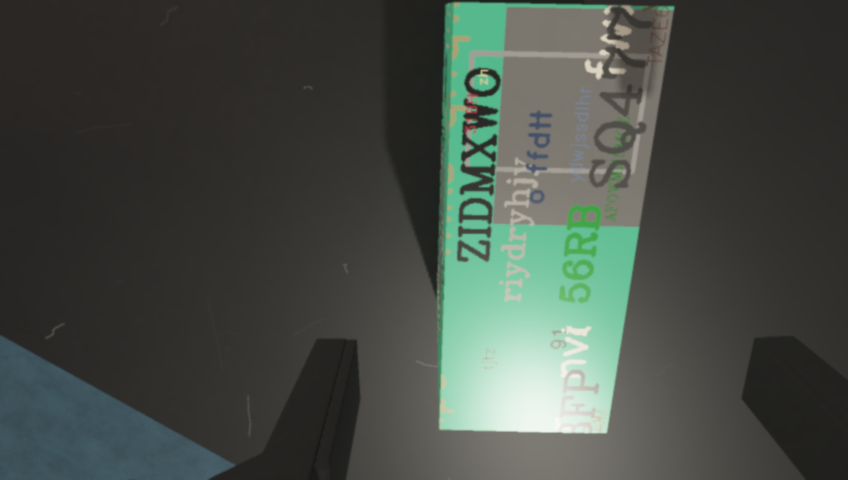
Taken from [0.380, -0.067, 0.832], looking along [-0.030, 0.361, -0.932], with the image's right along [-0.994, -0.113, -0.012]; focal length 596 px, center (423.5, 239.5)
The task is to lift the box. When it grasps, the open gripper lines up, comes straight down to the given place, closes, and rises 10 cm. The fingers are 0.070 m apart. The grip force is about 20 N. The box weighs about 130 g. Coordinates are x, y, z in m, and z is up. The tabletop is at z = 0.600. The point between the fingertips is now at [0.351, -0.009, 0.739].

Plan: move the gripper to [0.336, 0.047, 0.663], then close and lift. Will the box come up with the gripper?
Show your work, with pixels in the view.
Open fingertips: [418, 386] and [627, 386]
Their height above the table: 0.063 m
Way in: clear.
The fingers overlap it by 0.023 m from their tips.
Width at the pads: 0.049 m
Once gripped, the pads press on it head-on.
Weight: about 130 g
Center of mass: [518, 199], 0.058 m horizontally from the middle of where it's gripped
The pads can hold that.
Answer: Yes.
